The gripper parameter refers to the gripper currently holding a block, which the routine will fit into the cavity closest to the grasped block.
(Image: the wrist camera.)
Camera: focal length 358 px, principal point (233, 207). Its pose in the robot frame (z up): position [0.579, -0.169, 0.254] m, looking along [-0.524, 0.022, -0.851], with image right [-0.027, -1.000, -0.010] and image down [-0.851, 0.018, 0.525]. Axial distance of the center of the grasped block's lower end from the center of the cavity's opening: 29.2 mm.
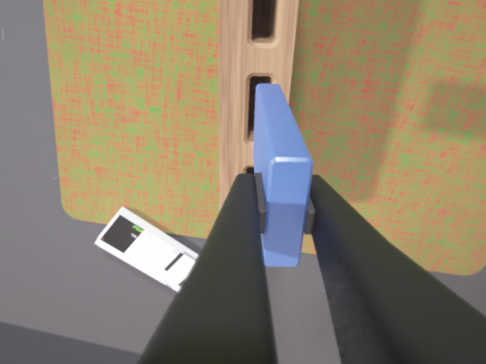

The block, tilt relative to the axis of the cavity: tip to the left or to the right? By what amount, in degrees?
0°

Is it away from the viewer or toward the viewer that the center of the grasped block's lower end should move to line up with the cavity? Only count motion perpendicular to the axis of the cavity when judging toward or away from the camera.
Away

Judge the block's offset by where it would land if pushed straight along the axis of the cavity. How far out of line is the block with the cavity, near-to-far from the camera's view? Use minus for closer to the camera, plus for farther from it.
-3.5 mm

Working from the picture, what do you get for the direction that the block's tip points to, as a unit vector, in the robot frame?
[0.00, 0.00, -1.00]

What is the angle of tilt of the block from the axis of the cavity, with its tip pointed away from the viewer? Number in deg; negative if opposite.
0

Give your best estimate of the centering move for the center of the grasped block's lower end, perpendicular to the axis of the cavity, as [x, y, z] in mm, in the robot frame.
[-3.8, 1.4, 0.0]

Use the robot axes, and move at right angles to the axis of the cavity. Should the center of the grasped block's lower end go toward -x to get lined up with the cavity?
Yes

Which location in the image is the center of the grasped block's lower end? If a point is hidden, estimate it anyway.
(266, 122)

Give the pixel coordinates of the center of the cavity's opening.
(259, 111)

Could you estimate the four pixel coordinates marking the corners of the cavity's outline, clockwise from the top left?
(249, 76), (273, 77), (268, 143), (247, 143)

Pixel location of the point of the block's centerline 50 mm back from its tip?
(276, 173)

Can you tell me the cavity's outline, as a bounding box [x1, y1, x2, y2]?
[247, 76, 273, 143]

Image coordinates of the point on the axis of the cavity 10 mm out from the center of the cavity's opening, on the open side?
(260, 117)

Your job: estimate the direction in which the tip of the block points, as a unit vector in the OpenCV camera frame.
[0.01, -0.52, 0.85]

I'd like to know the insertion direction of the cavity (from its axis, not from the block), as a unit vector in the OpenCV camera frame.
[0.01, -0.52, 0.85]

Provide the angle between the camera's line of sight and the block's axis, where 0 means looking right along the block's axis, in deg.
19°

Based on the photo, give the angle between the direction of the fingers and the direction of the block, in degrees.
0°

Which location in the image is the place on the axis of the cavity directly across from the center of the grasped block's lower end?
(262, 131)

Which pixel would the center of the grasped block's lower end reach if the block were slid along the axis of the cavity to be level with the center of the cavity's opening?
(262, 104)
